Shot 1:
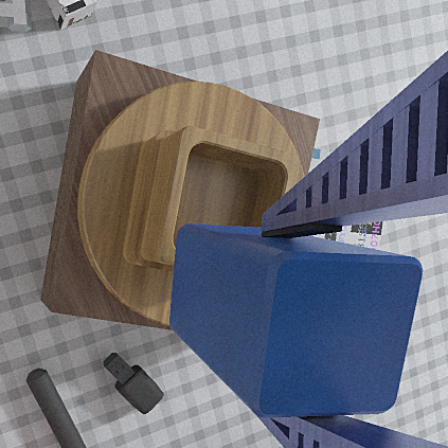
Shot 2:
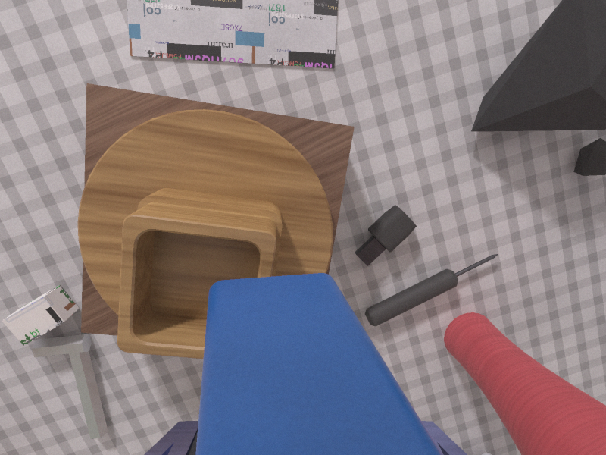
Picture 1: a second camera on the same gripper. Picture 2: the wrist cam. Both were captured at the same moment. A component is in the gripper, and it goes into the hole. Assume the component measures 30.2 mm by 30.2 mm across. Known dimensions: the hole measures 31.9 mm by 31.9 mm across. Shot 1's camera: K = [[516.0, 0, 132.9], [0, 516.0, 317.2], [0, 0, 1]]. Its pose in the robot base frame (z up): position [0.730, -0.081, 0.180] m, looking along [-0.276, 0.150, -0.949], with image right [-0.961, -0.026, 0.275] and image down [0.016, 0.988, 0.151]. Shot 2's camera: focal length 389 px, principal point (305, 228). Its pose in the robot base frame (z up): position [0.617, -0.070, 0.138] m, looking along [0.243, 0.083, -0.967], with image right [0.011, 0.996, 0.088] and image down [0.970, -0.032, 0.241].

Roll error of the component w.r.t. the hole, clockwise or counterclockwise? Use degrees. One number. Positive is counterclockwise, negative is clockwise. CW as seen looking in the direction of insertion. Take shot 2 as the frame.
8.5
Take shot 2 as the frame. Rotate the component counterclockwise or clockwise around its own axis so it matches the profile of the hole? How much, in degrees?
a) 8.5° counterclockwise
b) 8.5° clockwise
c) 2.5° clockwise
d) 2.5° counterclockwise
b
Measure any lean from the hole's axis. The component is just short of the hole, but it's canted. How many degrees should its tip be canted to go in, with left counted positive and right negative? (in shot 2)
-7.0°
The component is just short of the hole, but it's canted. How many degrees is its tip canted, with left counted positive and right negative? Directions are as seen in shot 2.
+7.0°
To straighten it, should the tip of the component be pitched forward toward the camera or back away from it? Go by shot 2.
The tip should be pitched back away from the camera.
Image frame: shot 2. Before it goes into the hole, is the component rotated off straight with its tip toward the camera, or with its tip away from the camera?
It's rotated with its tip toward the camera.
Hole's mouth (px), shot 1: (231, 207)
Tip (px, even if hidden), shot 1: (223, 280)
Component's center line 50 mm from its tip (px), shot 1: (322, 331)
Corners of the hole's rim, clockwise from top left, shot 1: (192, 139), (289, 165), (267, 270), (171, 251)
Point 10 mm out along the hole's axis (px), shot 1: (247, 205)
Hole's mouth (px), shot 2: (195, 293)
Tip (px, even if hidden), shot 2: (273, 329)
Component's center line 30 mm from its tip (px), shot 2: (293, 421)
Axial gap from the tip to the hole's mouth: 10.3 mm
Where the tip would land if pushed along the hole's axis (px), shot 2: (273, 311)
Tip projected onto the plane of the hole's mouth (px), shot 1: (208, 277)
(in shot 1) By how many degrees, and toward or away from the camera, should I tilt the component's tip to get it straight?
3.9 degrees, toward the camera.
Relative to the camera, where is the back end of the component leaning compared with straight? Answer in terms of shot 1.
Toward the camera
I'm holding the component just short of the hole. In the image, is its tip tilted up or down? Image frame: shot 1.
Up
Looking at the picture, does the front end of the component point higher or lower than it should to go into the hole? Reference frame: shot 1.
higher
